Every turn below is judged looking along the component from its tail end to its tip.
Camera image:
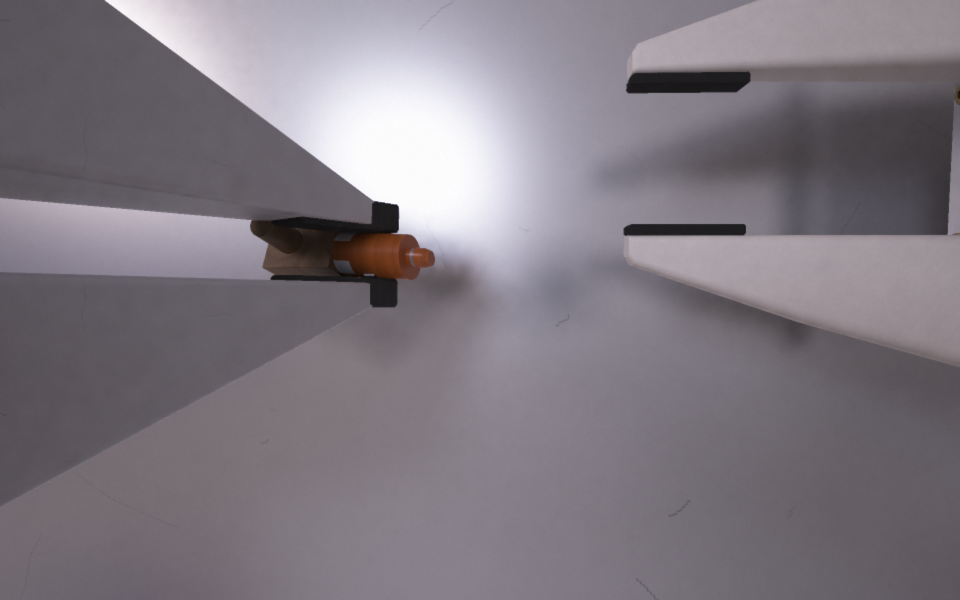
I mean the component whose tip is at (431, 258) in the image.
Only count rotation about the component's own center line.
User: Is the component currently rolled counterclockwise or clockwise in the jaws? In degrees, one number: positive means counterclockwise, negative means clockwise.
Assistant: 18
